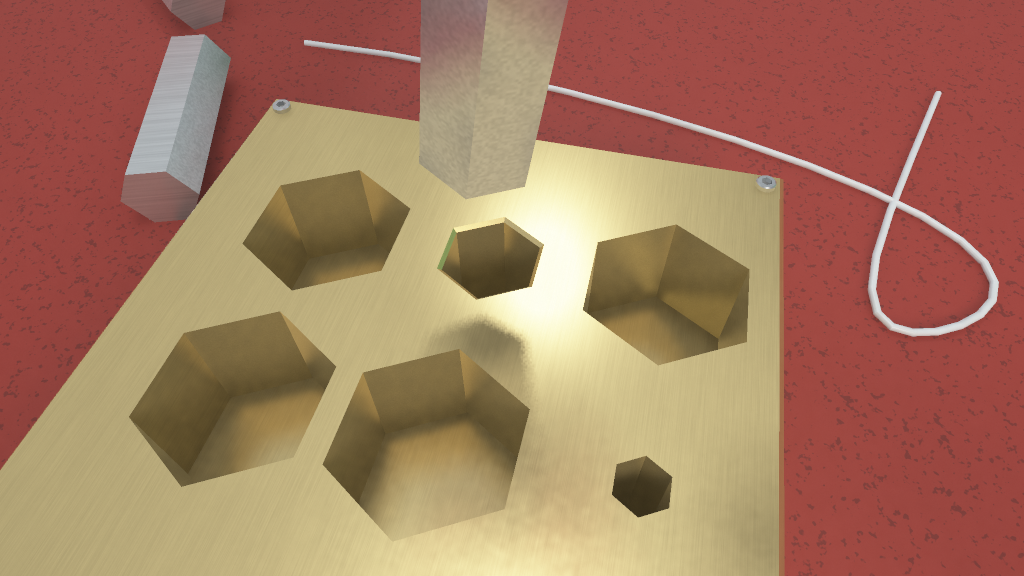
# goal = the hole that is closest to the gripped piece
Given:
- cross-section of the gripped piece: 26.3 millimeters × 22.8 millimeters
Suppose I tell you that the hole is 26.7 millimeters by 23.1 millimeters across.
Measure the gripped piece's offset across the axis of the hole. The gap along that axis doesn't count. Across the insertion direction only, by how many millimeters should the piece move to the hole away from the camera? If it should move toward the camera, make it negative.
+1 mm
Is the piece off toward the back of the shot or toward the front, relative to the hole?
Toward the front
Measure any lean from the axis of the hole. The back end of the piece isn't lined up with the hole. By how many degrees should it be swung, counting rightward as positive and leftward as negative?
-7°
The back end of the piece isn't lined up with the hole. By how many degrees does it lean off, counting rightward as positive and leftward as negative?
+7°
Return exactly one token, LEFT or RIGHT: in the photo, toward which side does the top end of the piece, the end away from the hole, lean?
RIGHT
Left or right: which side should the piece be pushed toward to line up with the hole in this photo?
right
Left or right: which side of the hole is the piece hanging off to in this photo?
left
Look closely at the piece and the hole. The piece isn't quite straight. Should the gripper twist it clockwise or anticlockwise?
clockwise
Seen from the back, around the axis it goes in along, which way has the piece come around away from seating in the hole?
Counterclockwise
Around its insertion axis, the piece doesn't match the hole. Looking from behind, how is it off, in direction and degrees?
Counter-clockwise by 4°
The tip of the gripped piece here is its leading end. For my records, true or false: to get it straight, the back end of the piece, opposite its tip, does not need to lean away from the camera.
False
